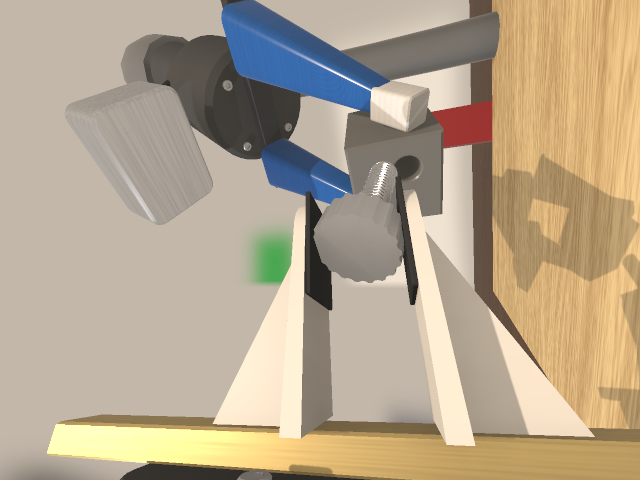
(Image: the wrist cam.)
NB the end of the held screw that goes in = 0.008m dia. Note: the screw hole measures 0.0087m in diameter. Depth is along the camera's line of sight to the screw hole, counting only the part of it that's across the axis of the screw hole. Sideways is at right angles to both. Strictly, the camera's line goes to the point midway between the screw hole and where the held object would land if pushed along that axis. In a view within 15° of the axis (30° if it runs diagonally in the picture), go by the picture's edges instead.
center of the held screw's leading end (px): [384, 173]
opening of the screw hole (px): [407, 169]
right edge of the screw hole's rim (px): [421, 165]
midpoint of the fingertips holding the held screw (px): [357, 205]
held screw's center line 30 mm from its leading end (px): [358, 240]
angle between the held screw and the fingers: 31°
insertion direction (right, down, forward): [0.11, -0.61, 0.78]
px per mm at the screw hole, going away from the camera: 2.8
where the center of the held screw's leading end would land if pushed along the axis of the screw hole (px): [381, 158]
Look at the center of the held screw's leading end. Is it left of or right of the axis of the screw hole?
left
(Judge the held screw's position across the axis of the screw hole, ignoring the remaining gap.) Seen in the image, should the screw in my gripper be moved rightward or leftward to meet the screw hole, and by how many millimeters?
Rightward, 7.0 mm
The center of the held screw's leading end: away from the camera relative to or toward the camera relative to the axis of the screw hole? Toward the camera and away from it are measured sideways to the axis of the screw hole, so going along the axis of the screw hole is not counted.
toward
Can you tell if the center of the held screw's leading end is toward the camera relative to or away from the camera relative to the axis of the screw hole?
toward
